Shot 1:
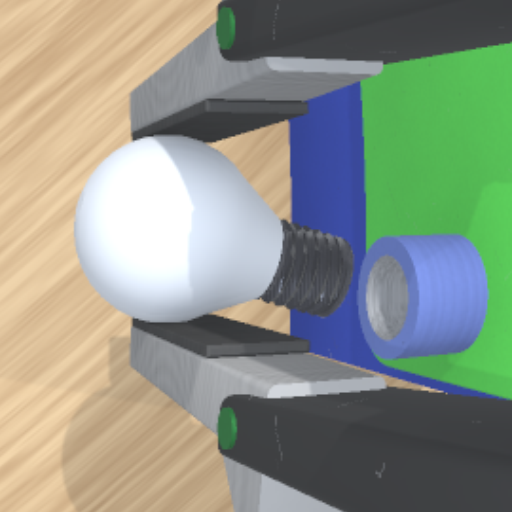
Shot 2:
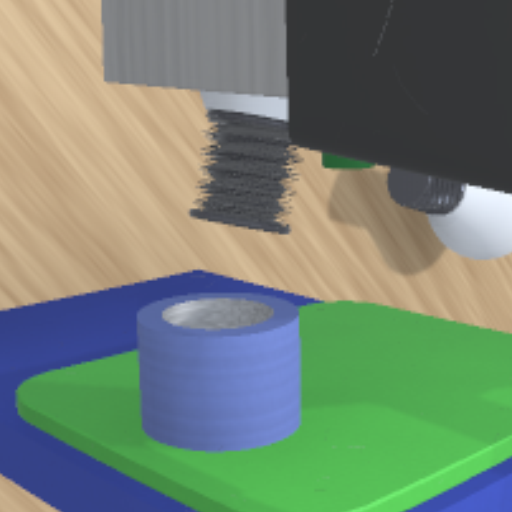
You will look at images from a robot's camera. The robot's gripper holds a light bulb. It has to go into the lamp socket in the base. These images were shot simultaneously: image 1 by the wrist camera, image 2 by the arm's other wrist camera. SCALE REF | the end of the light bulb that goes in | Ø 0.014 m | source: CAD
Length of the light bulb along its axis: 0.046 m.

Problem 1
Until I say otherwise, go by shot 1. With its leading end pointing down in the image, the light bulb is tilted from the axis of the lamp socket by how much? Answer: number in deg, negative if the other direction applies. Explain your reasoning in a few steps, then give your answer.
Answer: Leading end at [333, 278]
30 mm back along its center line: [174, 231]
If it were straight, that would be at [167, 283]
The difference has a component of 51.8 px up in the image
At about 6.36 px/mm, that's 51.8 / 6.36 = 8.1 mm
Its rear end leans asin(8.1 / 30) = 16° that way, so its leading end points down in the image
Final answer: 16

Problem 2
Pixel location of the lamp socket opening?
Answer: [386, 297]

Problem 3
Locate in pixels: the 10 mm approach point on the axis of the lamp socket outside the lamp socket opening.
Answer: [337, 300]

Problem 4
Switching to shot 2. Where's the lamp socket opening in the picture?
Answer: [217, 313]

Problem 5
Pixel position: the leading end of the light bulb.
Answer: [238, 225]

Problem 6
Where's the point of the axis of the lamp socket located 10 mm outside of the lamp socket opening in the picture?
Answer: [215, 237]

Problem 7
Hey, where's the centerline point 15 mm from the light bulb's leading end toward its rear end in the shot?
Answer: [259, 111]

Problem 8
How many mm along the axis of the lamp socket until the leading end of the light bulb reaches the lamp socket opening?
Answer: 11.0 mm

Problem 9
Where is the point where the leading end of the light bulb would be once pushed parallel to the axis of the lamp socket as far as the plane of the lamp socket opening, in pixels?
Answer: [241, 308]

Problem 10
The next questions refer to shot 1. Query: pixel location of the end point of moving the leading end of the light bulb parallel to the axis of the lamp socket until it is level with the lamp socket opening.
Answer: [387, 275]

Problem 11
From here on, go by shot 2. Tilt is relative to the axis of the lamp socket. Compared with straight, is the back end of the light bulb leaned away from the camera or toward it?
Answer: Away from the camera

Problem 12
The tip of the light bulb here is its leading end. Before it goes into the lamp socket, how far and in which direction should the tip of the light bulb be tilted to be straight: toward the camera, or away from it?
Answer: 10° away from the camera
